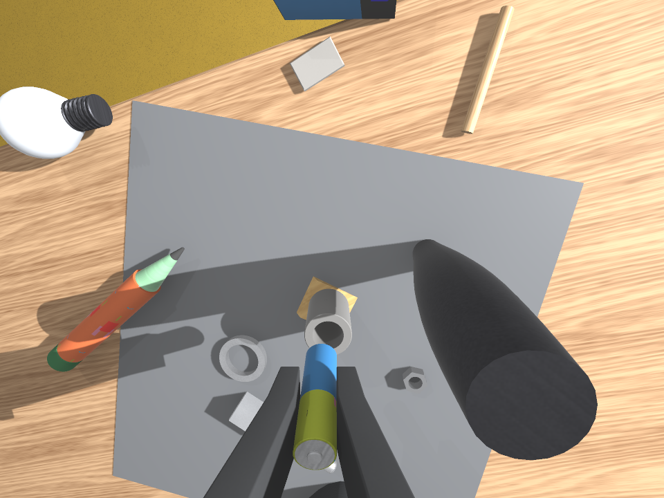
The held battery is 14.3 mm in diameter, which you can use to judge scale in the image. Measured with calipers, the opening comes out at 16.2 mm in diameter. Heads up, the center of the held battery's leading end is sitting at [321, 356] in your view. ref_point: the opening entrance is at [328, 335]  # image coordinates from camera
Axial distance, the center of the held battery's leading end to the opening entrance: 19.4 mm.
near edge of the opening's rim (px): [328, 321]
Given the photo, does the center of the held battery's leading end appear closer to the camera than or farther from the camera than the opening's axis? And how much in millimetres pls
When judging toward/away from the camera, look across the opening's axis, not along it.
0.2 mm closer
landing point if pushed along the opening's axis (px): [322, 335]
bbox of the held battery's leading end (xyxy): [305, 343, 336, 368]
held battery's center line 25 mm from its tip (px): [318, 397]
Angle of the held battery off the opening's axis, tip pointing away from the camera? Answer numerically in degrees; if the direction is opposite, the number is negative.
-5.2
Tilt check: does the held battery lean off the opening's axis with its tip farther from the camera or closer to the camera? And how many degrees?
5.2° closer
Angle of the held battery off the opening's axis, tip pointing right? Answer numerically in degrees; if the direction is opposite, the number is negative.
0.6
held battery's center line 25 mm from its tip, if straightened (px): [319, 392]
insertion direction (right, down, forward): [0.00, -0.26, 0.97]
